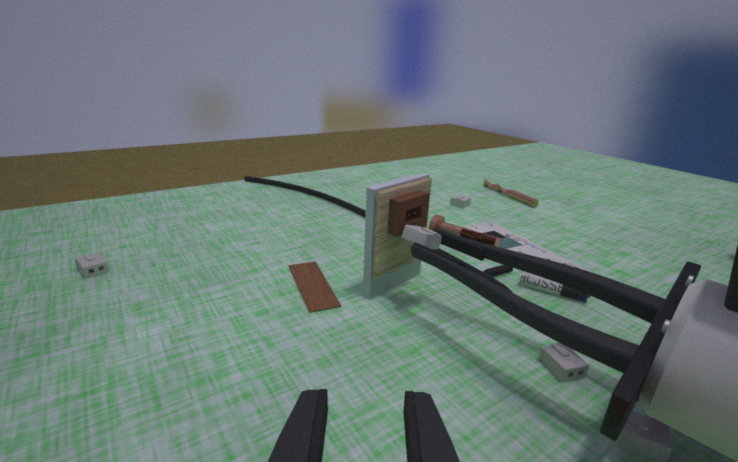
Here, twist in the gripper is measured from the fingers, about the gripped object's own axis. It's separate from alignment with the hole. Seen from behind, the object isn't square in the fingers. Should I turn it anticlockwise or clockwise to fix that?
anticlockwise
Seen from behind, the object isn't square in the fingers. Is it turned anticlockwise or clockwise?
clockwise
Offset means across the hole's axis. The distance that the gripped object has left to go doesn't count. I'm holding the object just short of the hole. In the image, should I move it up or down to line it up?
up
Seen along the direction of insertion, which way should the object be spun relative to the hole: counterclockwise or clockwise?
It should be spun counterclockwise.
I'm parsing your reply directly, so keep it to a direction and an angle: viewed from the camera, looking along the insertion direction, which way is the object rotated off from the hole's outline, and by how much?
clockwise 19°
